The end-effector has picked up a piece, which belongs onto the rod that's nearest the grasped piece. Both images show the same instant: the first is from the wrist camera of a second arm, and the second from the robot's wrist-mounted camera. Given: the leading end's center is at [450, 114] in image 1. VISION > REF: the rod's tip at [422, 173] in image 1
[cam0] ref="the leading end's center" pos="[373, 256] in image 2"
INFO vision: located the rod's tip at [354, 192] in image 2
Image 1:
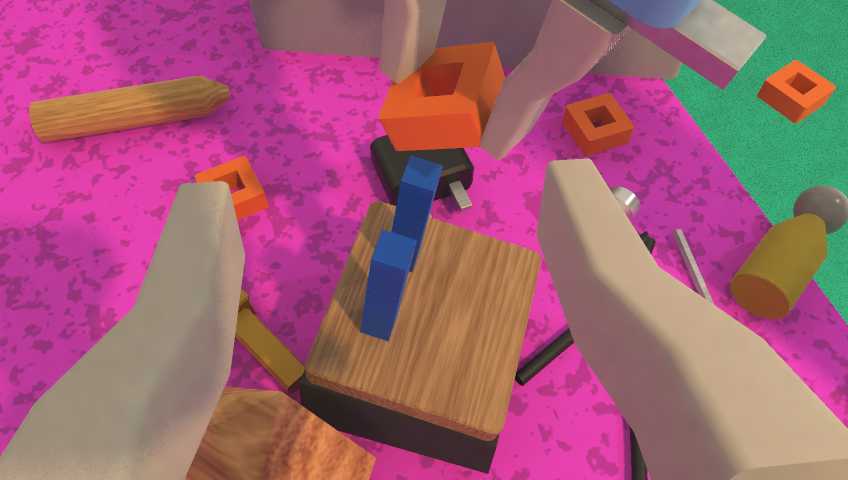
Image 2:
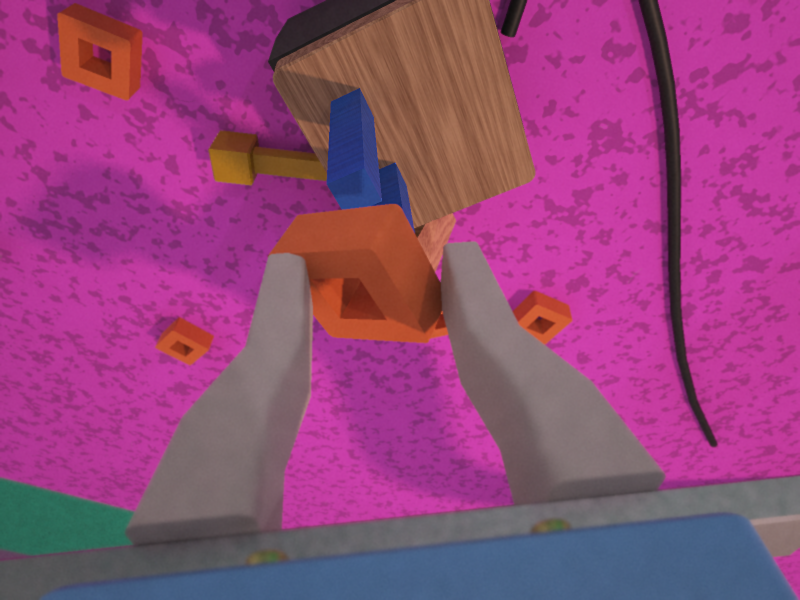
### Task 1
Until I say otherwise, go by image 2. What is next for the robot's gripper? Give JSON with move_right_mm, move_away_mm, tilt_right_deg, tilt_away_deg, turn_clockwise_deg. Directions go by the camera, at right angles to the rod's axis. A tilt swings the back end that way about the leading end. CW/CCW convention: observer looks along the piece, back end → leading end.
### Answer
{"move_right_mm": -3.8, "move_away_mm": 1.9, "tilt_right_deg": 26, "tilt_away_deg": -12, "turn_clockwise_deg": 1}

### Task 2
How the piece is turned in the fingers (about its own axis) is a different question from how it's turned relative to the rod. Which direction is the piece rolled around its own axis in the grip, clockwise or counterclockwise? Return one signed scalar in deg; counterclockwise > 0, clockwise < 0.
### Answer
+27.9

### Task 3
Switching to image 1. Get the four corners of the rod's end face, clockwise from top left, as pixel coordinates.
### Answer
[410, 155], [442, 165], [433, 191], [401, 180]

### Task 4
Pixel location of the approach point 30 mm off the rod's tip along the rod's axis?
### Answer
[436, 113]

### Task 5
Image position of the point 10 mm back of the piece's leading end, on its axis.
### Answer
[440, 88]

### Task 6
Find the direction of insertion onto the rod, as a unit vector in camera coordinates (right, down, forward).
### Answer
[-0.14, 0.50, 0.85]

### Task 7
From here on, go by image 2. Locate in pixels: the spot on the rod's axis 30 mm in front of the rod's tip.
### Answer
[356, 259]

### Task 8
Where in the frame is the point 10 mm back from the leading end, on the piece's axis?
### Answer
[354, 289]

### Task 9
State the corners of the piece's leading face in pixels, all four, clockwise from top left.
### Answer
[294, 214], [399, 202], [450, 298], [353, 297]

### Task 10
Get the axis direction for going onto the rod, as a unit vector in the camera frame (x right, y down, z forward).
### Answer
[-0.08, -0.67, 0.73]

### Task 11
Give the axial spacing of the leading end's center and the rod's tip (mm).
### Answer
31.5

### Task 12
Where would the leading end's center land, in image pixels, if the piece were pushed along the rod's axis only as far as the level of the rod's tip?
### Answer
[368, 186]

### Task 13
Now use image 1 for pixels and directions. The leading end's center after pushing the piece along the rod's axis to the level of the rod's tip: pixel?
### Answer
[434, 176]
